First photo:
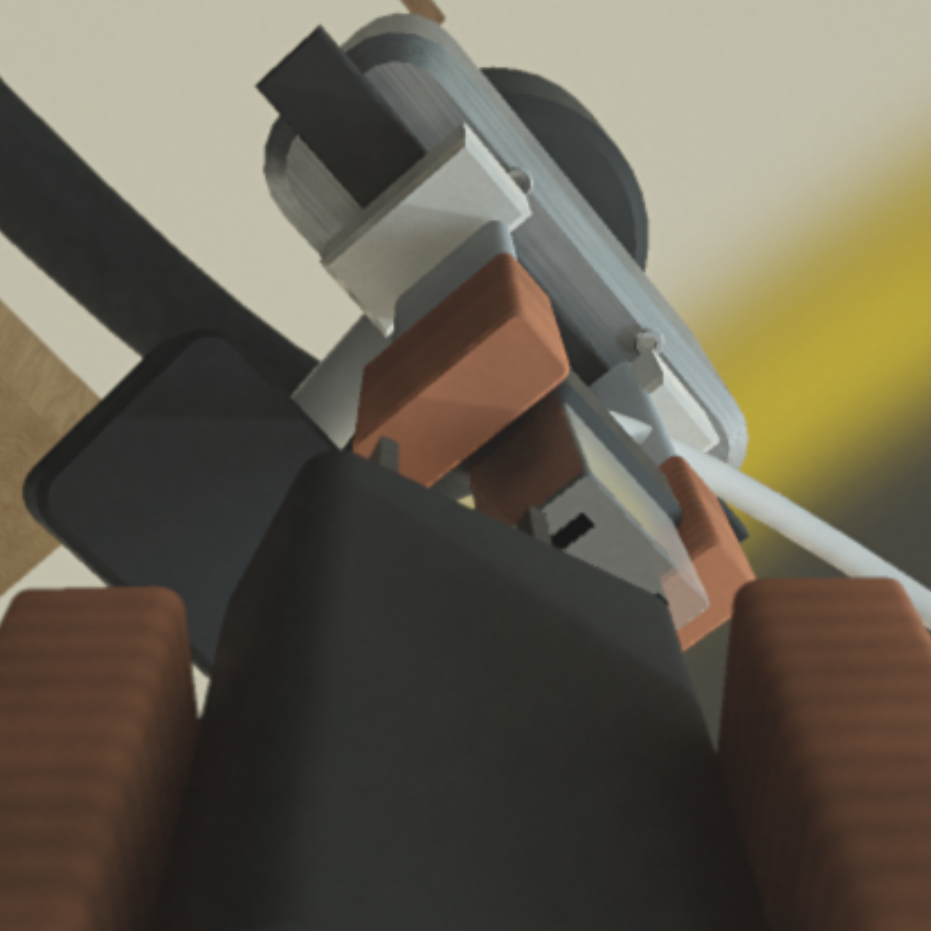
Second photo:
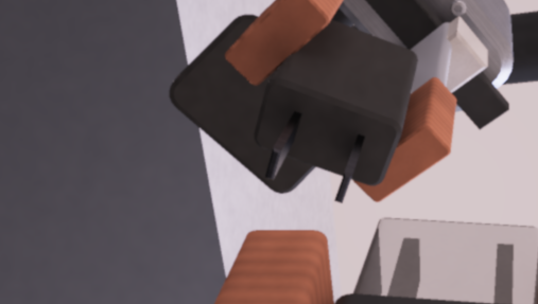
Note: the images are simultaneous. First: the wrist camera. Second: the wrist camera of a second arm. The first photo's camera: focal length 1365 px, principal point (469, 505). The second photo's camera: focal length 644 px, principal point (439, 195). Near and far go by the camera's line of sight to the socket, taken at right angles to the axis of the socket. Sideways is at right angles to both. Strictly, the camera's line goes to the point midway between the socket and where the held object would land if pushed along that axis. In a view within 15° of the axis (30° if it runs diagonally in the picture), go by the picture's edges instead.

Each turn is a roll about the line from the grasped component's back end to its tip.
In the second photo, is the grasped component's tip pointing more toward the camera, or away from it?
Toward
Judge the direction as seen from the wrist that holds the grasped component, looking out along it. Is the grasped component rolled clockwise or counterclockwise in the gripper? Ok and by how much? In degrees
Clockwise, 29.2 degrees
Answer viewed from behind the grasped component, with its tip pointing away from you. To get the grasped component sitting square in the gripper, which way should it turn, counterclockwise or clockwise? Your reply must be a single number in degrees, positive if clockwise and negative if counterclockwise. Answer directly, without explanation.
-29.2
